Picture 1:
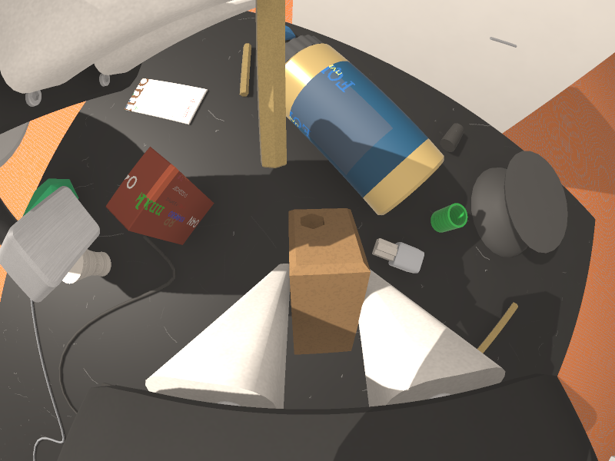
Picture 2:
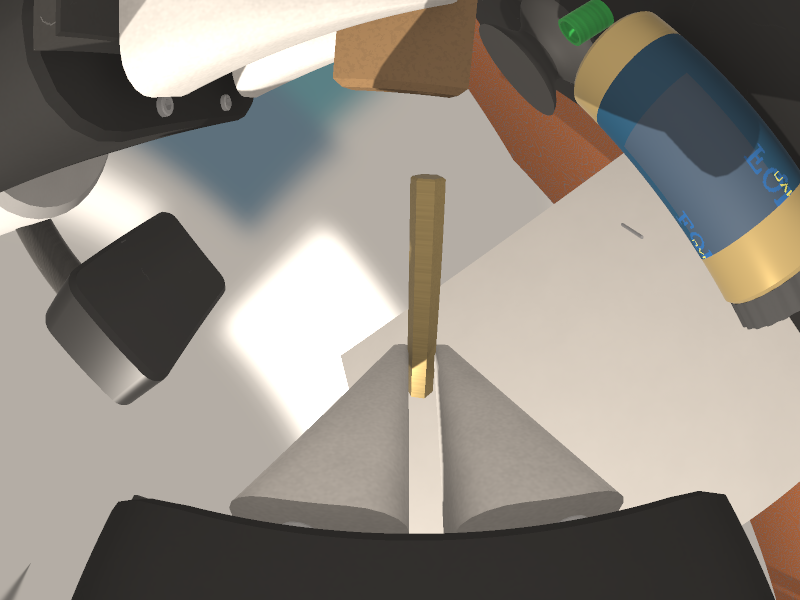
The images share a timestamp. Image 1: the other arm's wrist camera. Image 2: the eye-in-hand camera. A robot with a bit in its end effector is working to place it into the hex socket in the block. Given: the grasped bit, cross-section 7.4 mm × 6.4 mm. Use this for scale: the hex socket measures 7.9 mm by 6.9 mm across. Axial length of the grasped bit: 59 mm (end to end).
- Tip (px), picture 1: (273, 164)
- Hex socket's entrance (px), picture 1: (312, 221)
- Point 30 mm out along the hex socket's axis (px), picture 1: (314, 120)
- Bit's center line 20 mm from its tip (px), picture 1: (271, 88)
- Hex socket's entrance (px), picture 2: (426, 93)
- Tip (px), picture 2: (428, 176)
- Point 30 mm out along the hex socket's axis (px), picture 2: (414, 217)
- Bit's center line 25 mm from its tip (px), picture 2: (424, 283)
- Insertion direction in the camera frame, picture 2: [0.09, -0.88, -0.47]
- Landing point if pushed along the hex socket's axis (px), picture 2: (437, 91)
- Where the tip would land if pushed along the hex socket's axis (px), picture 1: (277, 219)
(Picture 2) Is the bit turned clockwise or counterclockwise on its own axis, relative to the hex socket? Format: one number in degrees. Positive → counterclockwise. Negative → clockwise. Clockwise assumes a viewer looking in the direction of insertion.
11
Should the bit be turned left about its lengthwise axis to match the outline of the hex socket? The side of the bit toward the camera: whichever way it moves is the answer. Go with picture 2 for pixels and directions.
No
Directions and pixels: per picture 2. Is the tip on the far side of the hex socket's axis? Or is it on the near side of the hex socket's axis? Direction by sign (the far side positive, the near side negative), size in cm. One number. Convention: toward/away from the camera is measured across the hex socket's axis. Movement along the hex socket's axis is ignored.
-1.03
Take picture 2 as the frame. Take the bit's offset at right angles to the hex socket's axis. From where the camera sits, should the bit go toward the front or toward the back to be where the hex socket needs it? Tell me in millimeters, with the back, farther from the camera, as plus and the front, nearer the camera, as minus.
+10.3 mm
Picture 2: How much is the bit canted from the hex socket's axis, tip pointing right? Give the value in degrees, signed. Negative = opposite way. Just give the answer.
-5
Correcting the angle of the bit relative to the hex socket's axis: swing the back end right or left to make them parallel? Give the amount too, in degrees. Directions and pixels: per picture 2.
Left, 5 deg
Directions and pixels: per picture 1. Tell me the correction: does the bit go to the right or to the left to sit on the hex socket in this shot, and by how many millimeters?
To the right, 10.4 millimeters
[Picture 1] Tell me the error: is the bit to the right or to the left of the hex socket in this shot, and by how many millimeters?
To the left, 10.4 millimeters
